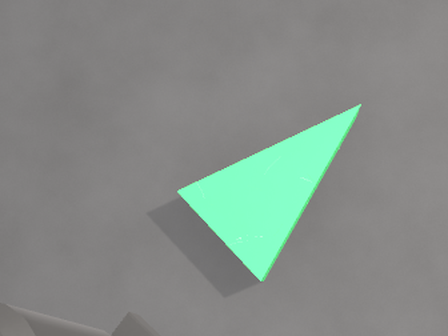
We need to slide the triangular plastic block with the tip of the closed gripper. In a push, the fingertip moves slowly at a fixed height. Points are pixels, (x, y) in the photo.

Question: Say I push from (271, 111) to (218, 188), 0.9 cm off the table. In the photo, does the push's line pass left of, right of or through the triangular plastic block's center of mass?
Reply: Left of it

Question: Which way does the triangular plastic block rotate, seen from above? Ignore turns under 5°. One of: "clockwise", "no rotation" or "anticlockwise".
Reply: anticlockwise
